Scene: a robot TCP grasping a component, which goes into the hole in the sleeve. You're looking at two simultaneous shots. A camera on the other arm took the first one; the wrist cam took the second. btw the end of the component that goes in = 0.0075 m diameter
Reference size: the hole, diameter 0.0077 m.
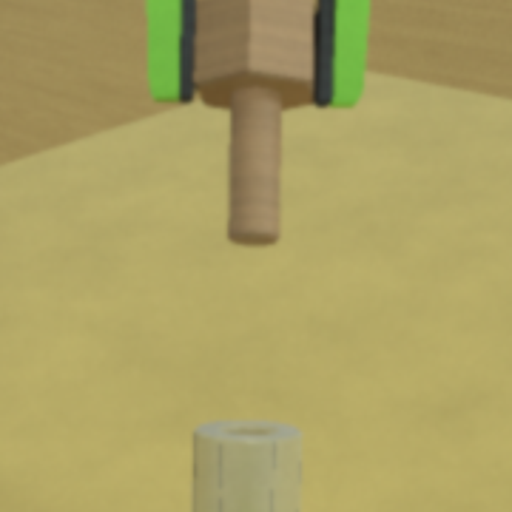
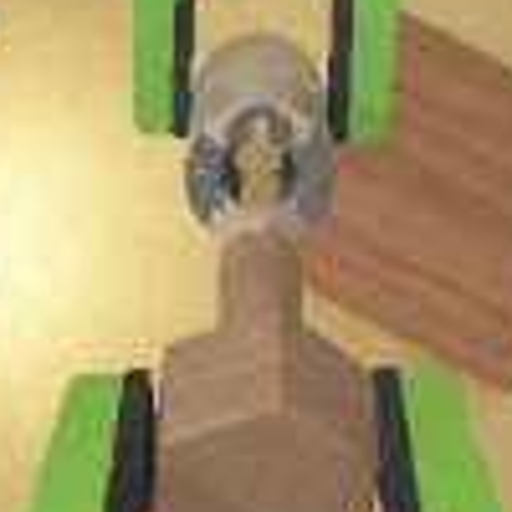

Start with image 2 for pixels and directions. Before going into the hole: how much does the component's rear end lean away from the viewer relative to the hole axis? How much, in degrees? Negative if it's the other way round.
13
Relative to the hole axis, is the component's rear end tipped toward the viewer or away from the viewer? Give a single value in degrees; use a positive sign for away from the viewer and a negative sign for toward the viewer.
13
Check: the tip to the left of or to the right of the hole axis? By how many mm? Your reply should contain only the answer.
0 mm
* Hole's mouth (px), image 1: (248, 429)
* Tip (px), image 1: (254, 241)
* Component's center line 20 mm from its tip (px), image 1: (255, 107)
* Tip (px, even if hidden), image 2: (259, 262)
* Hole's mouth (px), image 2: (259, 178)
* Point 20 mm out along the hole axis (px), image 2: (260, 237)
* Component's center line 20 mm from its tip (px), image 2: (260, 392)
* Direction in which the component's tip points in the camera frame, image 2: [0.00, -0.36, 0.93]
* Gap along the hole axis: 27 mm
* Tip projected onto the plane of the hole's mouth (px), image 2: (258, 178)
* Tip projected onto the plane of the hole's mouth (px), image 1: (248, 429)
